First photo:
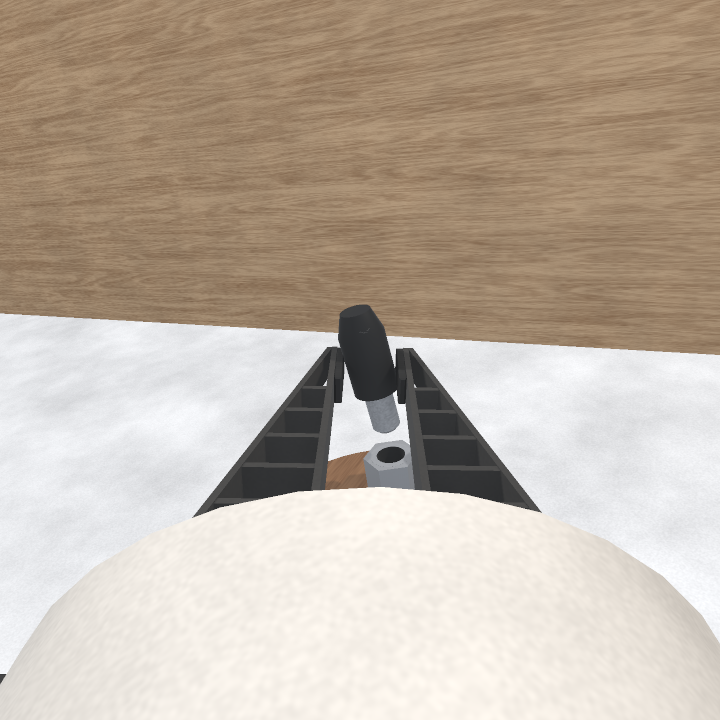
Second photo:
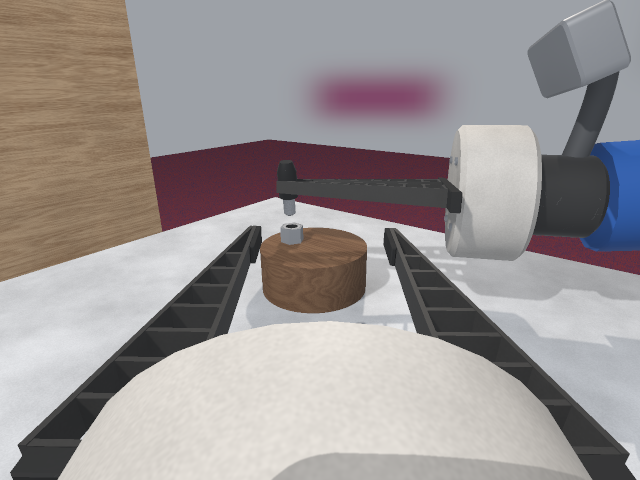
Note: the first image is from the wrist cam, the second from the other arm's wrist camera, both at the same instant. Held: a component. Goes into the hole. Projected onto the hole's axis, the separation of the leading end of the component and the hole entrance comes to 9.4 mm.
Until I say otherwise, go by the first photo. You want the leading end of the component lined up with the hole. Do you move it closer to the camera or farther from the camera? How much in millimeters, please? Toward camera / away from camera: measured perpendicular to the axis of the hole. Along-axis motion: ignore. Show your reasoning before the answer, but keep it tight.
The first photo: lower end at [387, 427], hole at [390, 454]
The second photo: lower end at [290, 214], hole at [291, 226]
Let g be the gap along the axis, d the offset away from the first photo's camera, and s the offset to the right in the first photo
s ≈ 0.1 mm
In the first photo it looks 8.3 mm out along the axis: 0.83 g + 0.56 d = 8.3
In the second photo it looks -1.0 mm across the axis (right is positive): -0.97 d + 0.25 s = -1.0
Solving: g = 9.3 mm, d = 1.1 mm
Answer: closer, 1.1 mm
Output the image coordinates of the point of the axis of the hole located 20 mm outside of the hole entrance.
[383, 399]
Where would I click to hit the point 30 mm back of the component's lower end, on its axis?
[363, 341]
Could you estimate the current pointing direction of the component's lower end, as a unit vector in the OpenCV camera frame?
[0.25, 0.87, 0.42]
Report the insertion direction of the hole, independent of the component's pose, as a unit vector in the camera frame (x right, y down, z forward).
[0.13, 0.89, 0.43]
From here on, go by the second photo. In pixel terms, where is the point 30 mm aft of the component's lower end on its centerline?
[286, 175]
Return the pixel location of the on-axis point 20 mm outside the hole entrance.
[290, 200]
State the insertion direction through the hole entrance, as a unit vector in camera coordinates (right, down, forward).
[0.01, 0.93, 0.36]
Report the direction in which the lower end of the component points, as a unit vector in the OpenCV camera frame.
[0.04, 0.88, 0.47]
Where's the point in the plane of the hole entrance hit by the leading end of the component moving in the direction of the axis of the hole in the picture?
[290, 226]
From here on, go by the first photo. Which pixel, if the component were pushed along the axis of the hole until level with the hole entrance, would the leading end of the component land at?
[390, 452]
